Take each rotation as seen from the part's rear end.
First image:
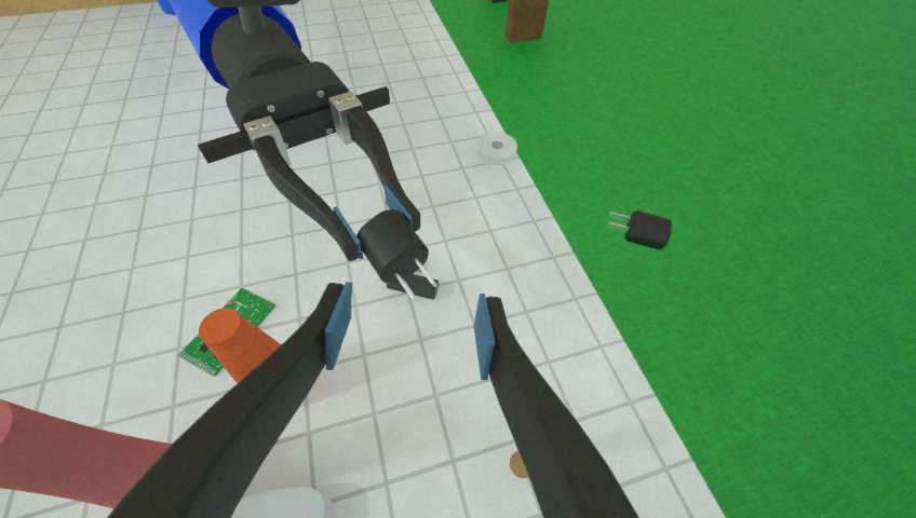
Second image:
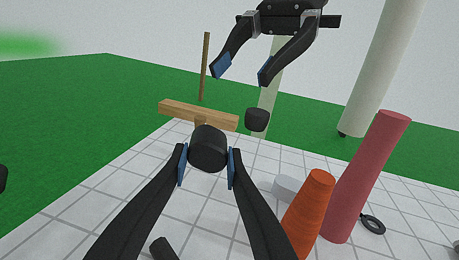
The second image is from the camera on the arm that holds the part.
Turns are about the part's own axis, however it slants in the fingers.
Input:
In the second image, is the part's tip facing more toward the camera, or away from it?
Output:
Away

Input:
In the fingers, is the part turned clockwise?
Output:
Yes
